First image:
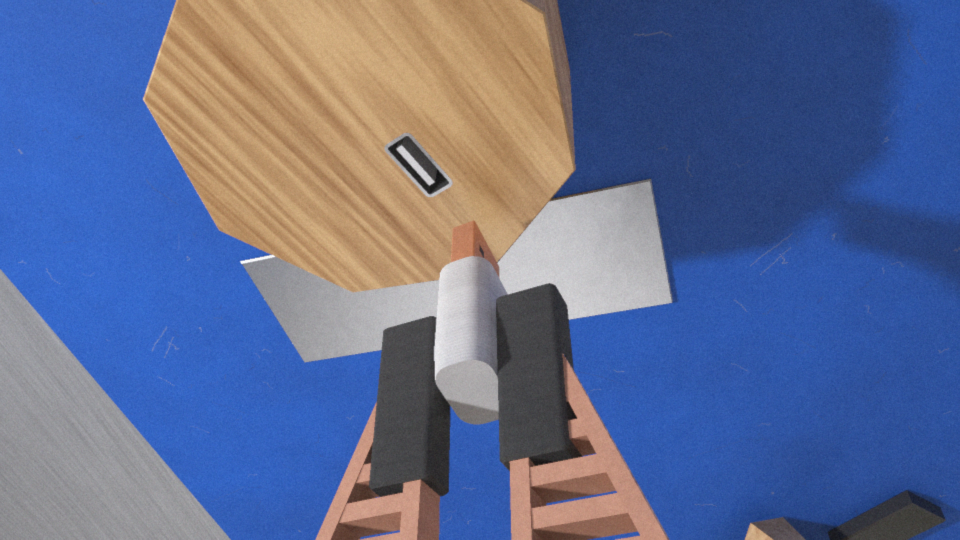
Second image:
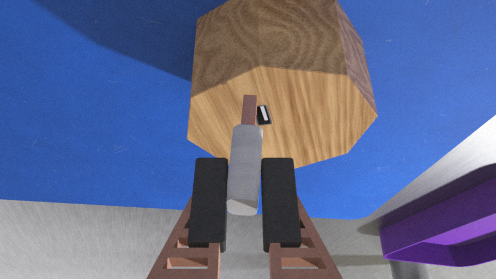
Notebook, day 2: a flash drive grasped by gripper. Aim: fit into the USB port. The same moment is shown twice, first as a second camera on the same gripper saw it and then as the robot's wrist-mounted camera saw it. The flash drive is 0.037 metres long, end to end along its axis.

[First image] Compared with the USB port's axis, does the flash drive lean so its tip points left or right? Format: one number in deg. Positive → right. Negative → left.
-3

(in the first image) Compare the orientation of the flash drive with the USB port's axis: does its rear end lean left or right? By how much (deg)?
Right, 3°

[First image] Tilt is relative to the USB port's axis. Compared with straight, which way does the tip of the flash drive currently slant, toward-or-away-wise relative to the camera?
Away from the camera

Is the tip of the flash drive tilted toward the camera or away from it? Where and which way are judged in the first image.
away

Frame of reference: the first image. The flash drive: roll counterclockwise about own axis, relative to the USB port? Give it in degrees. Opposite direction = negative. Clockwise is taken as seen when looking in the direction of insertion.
-13

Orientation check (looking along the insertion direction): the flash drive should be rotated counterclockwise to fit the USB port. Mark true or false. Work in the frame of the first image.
True

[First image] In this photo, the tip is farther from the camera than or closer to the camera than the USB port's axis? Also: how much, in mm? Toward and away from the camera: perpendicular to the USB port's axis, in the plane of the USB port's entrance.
Farther, 11.3 mm
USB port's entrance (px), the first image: (418, 165)
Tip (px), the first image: (476, 247)
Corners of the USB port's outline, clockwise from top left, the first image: (386, 148), (407, 134), (450, 183), (429, 195)
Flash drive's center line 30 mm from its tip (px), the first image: (475, 361)
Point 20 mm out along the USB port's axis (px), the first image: (403, 232)
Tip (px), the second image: (250, 104)
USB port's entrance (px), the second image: (262, 115)
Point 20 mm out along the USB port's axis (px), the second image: (263, 161)
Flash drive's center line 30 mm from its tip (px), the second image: (243, 186)
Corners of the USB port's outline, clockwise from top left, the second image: (252, 107), (265, 105), (271, 123), (258, 124)
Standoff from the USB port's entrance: 6.9 mm
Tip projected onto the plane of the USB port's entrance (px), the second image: (250, 88)
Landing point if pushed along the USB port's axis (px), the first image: (478, 225)

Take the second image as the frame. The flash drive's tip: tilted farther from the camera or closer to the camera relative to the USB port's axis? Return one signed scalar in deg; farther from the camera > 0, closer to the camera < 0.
-1
